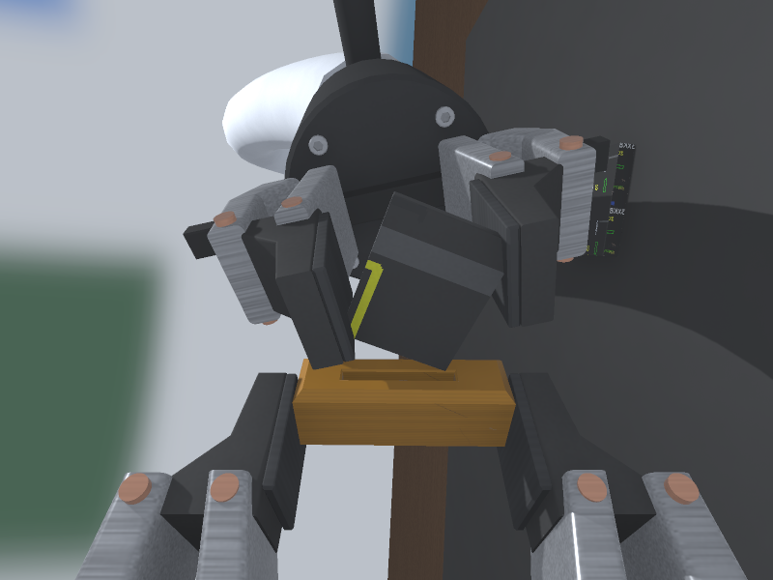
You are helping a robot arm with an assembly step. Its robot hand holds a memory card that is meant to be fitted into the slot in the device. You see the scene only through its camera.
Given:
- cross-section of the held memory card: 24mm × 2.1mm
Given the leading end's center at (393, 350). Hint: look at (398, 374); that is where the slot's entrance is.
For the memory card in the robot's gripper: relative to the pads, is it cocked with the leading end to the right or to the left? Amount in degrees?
31 deg left
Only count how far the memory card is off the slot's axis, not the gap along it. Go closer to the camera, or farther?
Closer.
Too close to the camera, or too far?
Too far.
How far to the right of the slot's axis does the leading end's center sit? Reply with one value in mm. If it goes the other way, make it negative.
-1.3
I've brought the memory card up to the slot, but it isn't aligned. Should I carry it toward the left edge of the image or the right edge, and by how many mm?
The right edge, 1.3 mm
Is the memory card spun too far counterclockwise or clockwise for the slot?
Clockwise
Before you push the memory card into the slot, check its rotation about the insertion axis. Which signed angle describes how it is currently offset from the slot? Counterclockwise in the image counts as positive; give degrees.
-6°
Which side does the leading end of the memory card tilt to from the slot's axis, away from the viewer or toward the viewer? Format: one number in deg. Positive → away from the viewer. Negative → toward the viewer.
-2
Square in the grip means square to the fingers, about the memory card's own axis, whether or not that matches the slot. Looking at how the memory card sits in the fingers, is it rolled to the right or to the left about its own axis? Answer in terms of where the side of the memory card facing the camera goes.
Left
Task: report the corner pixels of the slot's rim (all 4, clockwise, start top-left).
(342, 370), (454, 371), (456, 379), (341, 378)
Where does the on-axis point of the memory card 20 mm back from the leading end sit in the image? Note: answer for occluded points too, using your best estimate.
(430, 274)
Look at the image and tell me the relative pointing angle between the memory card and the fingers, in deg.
91
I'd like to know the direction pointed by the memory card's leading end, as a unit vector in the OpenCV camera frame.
[-0.34, 0.79, 0.50]
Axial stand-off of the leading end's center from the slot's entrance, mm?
4.9 mm
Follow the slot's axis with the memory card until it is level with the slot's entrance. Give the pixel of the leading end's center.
(393, 367)
